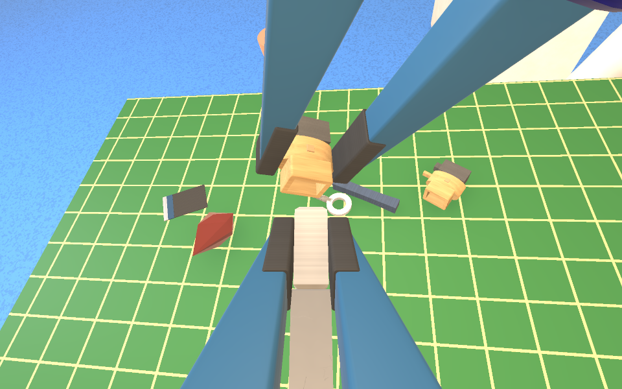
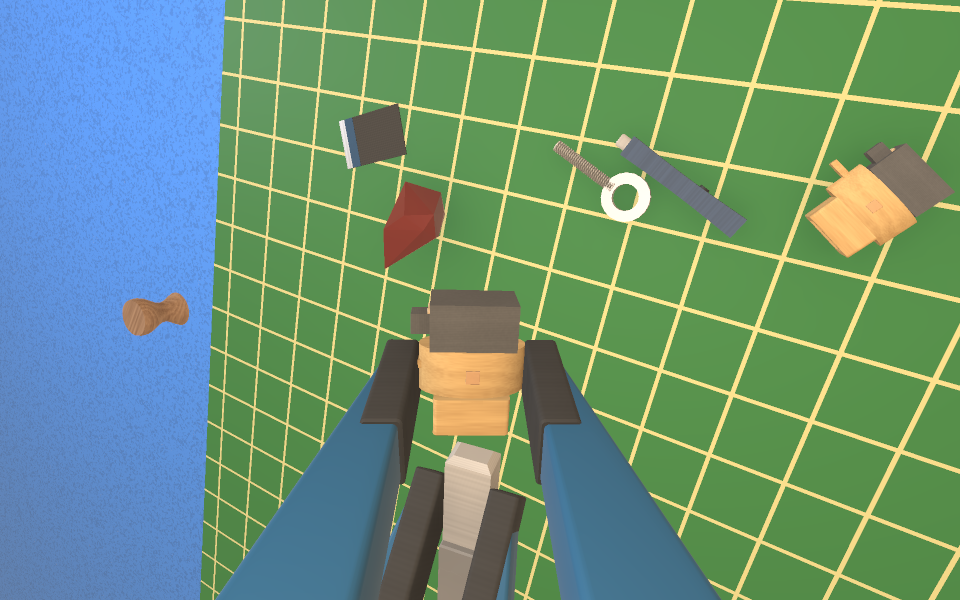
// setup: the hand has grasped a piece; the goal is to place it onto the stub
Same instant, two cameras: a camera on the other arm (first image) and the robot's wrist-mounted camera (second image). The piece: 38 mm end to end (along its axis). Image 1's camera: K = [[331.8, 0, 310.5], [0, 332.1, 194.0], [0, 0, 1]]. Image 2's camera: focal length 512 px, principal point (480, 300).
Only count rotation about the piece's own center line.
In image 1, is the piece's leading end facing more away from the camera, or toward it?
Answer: Toward
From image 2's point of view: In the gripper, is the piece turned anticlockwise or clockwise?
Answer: Anticlockwise
